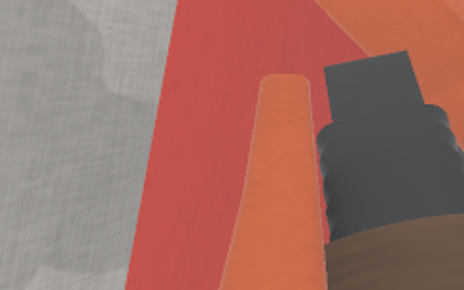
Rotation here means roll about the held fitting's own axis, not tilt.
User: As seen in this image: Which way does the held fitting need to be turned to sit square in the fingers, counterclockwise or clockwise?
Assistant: clockwise

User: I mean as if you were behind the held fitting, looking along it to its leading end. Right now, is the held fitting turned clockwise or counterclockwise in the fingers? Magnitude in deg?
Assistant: counterclockwise, 13°

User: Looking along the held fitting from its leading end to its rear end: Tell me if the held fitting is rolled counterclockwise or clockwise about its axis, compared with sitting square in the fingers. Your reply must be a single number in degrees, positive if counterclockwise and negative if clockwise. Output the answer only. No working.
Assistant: -13

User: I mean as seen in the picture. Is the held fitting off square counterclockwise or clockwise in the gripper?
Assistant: counterclockwise
